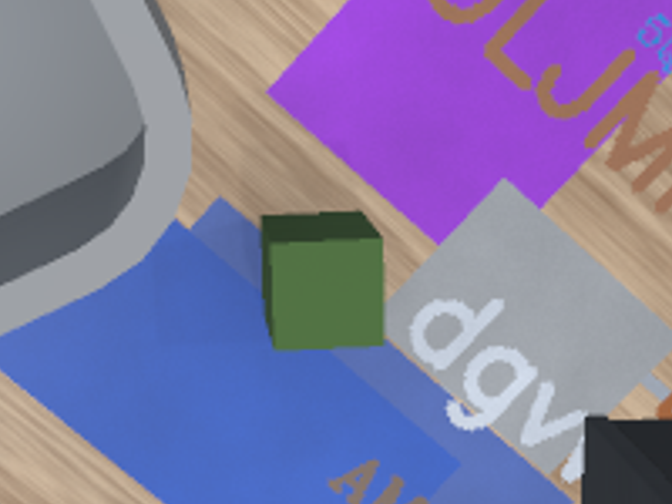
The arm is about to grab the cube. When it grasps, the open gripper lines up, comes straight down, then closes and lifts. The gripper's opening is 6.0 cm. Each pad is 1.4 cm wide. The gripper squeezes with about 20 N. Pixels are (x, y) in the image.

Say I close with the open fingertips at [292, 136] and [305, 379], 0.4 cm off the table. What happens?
It's held firmly, and lifts cleanly.
